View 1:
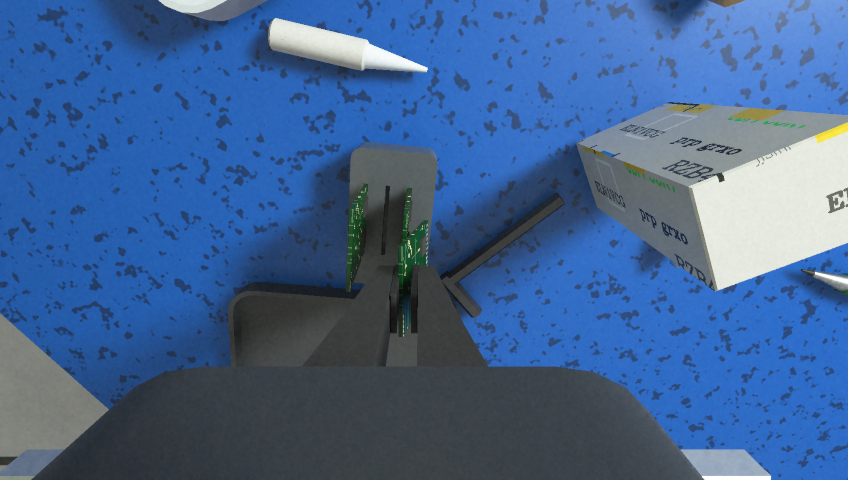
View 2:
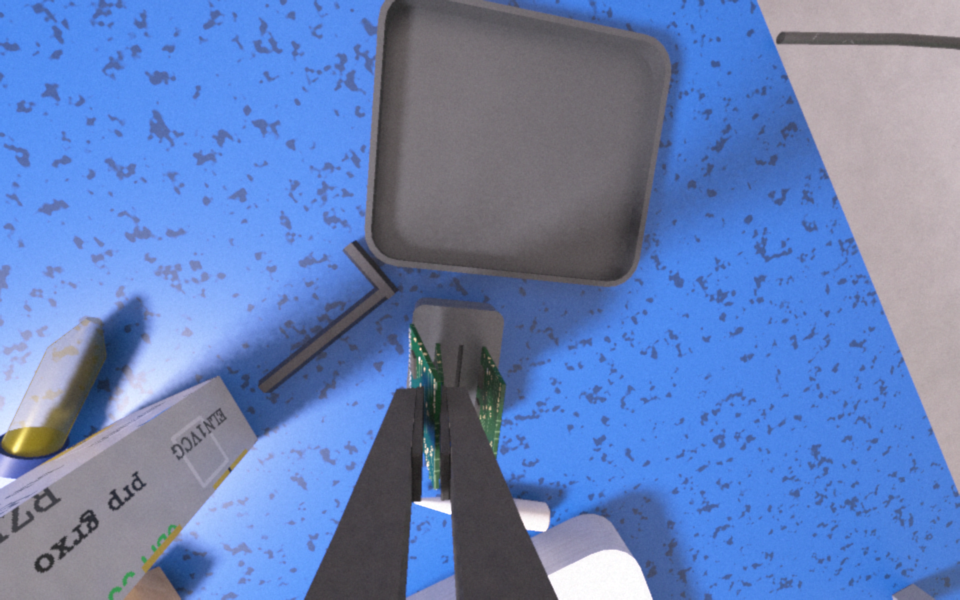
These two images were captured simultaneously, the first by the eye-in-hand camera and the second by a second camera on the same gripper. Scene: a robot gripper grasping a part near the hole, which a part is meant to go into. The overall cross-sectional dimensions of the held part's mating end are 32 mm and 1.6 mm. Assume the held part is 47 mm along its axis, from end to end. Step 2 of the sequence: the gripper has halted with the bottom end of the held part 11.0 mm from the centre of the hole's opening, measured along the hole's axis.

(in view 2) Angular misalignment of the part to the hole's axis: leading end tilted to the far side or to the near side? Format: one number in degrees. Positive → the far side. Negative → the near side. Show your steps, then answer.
If it were straight, the part would be seen about 19° from end-on
It's seen about 25° from end-on
Its rear end leans 25 - 19 = 6° to the far side, so its leading end points to the near side
Final answer: -6

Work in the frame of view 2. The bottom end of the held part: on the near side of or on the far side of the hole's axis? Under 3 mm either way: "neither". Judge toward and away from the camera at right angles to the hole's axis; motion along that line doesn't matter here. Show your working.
View 2: leading end at [411, 363], hole at [457, 382]
View 1: leading end at [425, 255], hole at [385, 221]
Let g be the gap along the axis, d the offset away from view 2's camera, and s the offset to the right in view 2
s ≈ -17.4 mm
In view 2 it looks -10.4 mm out along the axis: 0.37 g + 0.92 d + 0.14 s = -10.4
In view 1 it looks 9.5 mm out along the axis: 0.3 g - 0.9 d + 0.32 s = 9.5
Solving: g = 11.0 mm, d = -13.1 mm
Final answer: near side

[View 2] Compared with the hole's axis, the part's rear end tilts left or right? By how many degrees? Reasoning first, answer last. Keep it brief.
Leading end at [411, 363]
30 mm back along its center line: [425, 404]
If it were straight, that would be at [407, 396]
The difference has a component of 18.1 px right
At about 3.4 px/mm, that's 18.1 / 3.4 = 5.3 mm
Its rear end leans asin(5.3 / 30) = 10° that way, so its leading end points left
Final answer: right, 10°

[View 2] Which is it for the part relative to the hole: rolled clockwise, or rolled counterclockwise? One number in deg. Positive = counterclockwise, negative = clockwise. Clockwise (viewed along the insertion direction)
+5
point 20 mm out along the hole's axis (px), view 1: [381, 235]
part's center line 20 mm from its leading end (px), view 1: [416, 269]
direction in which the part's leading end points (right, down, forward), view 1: [0.19, -0.24, 0.95]
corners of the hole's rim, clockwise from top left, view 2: [459, 344], [463, 345], [455, 419], [450, 419]
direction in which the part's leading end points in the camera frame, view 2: [-0.31, -0.25, 0.92]
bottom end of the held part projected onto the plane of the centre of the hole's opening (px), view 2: [412, 355]
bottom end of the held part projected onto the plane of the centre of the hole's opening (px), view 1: [425, 247]

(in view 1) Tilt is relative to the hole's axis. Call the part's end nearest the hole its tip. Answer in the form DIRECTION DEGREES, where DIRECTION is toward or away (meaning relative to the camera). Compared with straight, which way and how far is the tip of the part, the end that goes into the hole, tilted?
away 4

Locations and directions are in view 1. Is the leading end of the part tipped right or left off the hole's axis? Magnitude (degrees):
right, 11°
